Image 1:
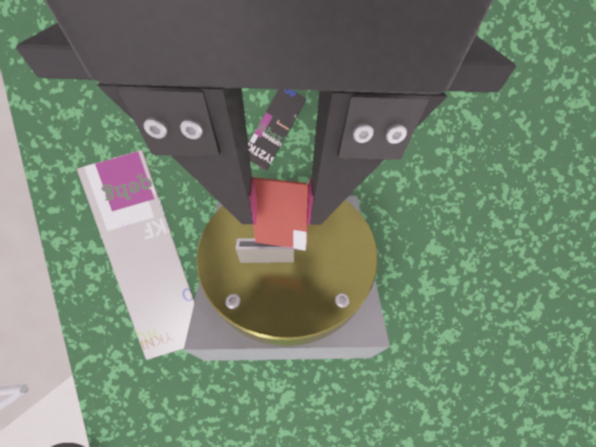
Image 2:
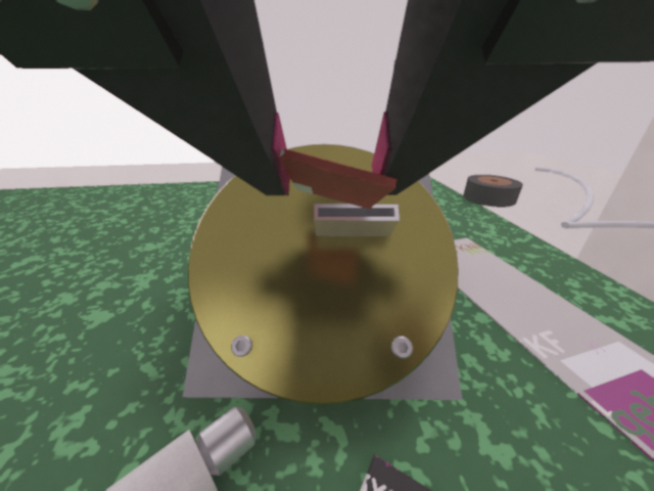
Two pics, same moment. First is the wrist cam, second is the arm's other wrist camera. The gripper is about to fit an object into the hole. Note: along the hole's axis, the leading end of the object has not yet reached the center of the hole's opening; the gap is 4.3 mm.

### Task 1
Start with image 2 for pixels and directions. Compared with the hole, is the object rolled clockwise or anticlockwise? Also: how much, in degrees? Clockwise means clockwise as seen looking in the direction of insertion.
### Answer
Clockwise, 15°
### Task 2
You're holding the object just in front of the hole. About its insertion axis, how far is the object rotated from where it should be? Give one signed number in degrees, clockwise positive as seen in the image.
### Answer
+15°
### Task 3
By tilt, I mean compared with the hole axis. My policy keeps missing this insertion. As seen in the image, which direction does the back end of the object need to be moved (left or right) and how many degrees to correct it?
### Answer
Left, 3 degrees
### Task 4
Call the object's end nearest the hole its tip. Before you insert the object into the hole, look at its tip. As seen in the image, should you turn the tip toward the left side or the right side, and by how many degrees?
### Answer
The right side, 3 degrees
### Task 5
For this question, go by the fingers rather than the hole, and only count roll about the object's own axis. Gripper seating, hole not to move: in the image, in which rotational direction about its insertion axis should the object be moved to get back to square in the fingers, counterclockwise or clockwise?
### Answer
Counterclockwise
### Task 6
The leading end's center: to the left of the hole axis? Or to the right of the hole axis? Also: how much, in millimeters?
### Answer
Left, 8 mm
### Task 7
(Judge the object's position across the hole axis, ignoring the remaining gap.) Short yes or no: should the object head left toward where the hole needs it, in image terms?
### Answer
No
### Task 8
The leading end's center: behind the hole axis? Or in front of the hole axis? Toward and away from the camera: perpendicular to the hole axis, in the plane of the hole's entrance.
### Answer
Behind
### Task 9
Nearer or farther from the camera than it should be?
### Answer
farther
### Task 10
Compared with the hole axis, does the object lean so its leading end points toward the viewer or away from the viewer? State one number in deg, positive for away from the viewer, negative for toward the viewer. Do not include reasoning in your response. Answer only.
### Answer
20
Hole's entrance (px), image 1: [265, 243]
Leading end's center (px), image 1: [280, 245]
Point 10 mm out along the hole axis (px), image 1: [263, 232]
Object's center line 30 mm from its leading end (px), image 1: [278, 185]
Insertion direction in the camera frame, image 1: [-0.03, 0.59, 0.81]
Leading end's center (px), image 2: [333, 196]
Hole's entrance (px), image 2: [356, 212]
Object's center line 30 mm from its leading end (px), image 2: [337, 170]
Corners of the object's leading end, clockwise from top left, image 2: [298, 183], [370, 203], [369, 209], [296, 189]
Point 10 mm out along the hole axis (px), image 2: [359, 196]
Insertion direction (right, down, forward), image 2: [0.00, 0.34, 0.94]
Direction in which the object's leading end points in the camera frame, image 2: [0.00, -0.01, 1.00]
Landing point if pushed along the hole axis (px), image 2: [333, 203]
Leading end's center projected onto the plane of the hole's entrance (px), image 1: [280, 249]
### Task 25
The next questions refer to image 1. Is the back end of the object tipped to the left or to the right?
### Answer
right
